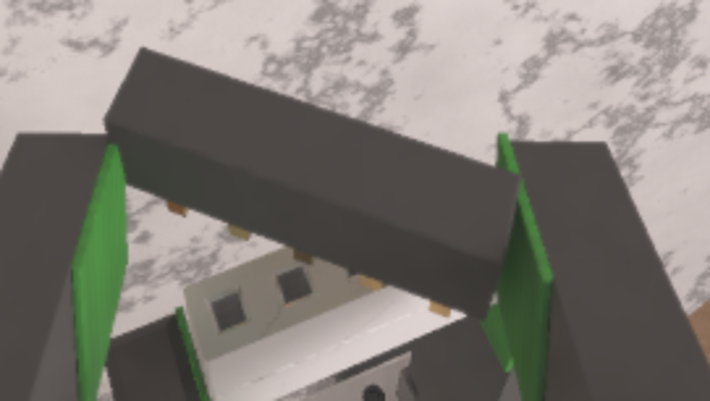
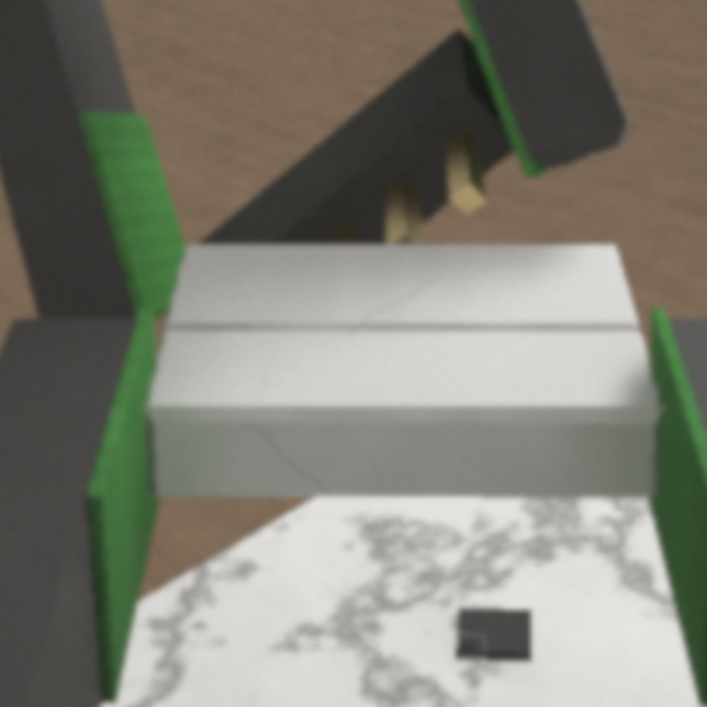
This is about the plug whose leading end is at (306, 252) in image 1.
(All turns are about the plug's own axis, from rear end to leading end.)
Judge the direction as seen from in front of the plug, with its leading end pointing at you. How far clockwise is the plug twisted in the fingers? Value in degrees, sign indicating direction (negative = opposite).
-19
